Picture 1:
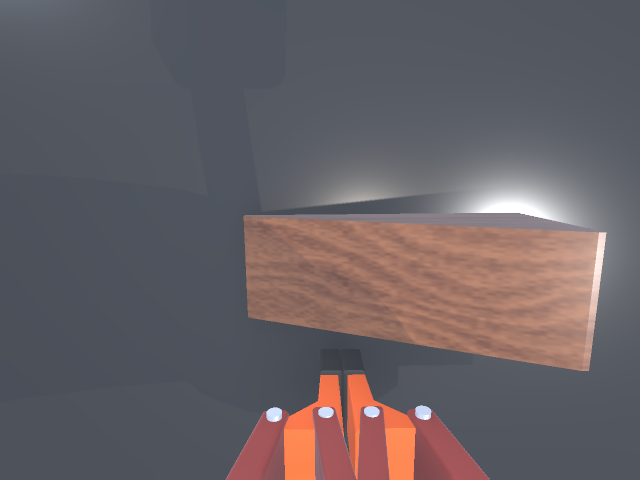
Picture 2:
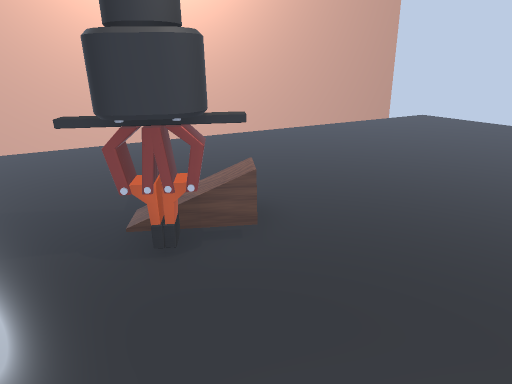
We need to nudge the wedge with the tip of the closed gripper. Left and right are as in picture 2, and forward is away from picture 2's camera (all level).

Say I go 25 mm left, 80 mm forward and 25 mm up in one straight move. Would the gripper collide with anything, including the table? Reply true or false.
true
